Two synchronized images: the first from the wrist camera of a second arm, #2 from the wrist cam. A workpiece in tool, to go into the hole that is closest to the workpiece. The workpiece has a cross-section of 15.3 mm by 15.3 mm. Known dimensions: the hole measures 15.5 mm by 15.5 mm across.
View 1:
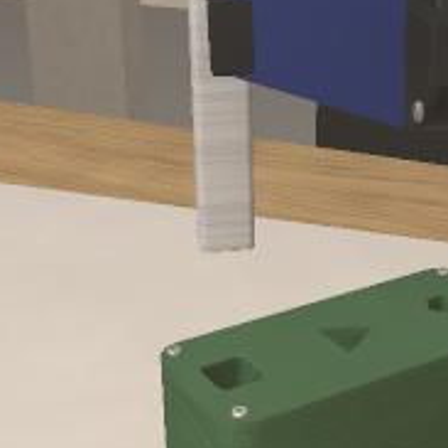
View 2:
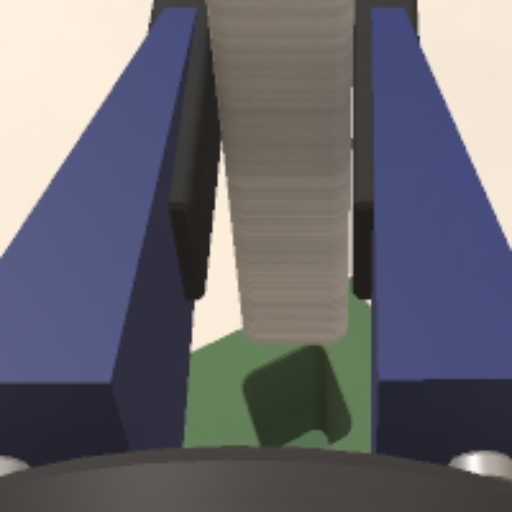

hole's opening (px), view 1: (233,371)
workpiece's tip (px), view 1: (225,240)
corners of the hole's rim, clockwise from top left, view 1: (197,367), (242,353), (269,376), (222,391)
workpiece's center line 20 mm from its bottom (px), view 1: (223,173)
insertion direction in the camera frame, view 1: [0.02, 0.93, 0.38]
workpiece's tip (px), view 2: (297,288)
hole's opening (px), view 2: (296,404)
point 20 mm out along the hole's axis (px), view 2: (294,355)
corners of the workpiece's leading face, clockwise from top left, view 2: (250,235), (348,235), (347,344), (241,344)
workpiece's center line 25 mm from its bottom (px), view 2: (293,205)
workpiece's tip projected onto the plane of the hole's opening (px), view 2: (301,397)
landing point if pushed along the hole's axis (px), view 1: (229,370)
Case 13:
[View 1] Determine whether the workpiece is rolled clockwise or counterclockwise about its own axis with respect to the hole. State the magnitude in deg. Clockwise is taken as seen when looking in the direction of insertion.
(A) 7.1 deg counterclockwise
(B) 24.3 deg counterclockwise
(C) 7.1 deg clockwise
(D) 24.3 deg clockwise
D
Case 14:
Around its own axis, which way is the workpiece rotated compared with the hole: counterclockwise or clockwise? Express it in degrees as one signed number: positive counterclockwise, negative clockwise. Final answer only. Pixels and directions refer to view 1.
-24.3
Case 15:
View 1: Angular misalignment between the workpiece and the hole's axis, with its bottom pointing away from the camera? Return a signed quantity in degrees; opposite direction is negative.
0.0
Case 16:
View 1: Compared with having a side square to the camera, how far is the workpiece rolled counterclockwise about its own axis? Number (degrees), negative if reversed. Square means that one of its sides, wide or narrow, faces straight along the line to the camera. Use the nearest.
4.2
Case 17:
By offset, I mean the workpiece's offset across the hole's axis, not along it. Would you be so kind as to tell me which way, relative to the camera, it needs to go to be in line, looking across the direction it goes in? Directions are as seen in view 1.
Toward the camera
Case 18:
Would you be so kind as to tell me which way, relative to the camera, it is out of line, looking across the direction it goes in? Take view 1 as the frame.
Away from the camera
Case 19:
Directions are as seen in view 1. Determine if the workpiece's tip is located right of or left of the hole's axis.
left
